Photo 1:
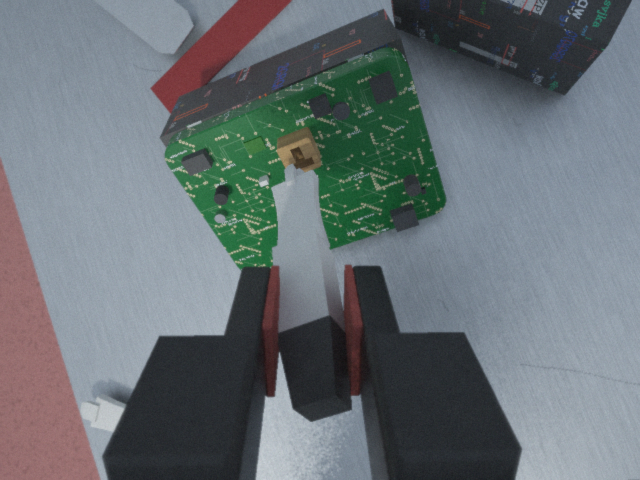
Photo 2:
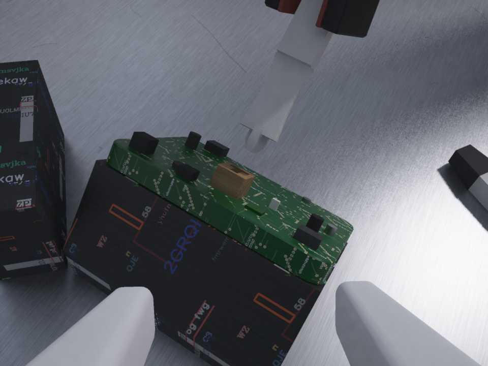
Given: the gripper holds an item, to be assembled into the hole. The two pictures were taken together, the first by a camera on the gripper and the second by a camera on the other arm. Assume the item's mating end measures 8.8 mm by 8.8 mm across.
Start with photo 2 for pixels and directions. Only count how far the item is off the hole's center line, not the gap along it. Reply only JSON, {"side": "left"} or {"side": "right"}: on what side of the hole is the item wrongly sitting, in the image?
{"side": "right"}
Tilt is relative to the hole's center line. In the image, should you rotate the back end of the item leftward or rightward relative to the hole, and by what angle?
Leftward, 3°
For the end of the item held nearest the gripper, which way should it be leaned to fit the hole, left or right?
left
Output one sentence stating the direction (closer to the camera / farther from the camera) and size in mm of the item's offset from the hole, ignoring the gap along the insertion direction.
The item is 2 mm closer to the camera.
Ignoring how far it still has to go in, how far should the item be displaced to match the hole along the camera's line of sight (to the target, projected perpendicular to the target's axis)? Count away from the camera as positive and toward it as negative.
+2 mm
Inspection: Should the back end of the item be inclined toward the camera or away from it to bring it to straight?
The back end should be inclined 10° toward the camera.
